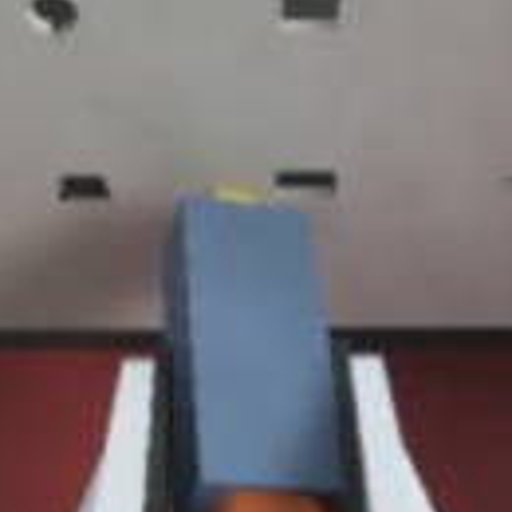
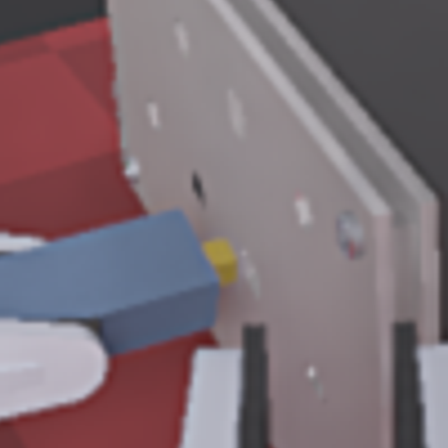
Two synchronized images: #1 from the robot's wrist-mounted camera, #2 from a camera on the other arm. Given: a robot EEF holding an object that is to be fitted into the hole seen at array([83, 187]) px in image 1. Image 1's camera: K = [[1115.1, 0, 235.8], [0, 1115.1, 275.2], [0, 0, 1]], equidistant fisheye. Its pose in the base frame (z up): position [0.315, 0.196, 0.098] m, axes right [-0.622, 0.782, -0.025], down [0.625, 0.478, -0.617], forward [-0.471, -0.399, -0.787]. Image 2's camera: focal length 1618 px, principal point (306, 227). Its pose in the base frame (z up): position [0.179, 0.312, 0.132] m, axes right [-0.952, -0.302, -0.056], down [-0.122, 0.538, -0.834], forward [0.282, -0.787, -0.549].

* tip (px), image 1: (229, 200)
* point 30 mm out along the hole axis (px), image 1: (53, 420)
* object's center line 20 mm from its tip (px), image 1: (244, 345)
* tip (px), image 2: (231, 257)
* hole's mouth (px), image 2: (198, 187)
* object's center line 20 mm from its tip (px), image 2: (94, 295)
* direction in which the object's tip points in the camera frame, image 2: [0.90, -0.25, 0.34]
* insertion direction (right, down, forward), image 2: [0.94, -0.23, 0.26]
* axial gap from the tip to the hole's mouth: 0.3 mm
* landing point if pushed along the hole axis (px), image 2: (233, 256)
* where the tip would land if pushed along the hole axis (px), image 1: (230, 198)
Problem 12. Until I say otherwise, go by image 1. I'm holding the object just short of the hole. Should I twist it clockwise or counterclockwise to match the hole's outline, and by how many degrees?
Counterclockwise, 18 degrees.
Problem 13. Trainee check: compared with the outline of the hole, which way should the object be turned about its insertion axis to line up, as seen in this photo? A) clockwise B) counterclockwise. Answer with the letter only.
B
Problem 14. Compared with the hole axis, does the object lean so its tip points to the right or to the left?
left
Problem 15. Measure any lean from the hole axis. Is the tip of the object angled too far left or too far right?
Too far left
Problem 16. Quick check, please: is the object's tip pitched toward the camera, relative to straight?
No
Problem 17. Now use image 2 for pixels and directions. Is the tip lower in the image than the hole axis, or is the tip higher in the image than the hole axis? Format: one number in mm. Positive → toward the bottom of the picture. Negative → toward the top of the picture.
10.7
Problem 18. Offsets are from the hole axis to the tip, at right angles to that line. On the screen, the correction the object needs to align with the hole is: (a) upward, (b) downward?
(a) upward
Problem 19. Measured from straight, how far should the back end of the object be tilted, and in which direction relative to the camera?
5°, away from the camera
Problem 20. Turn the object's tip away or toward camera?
toward
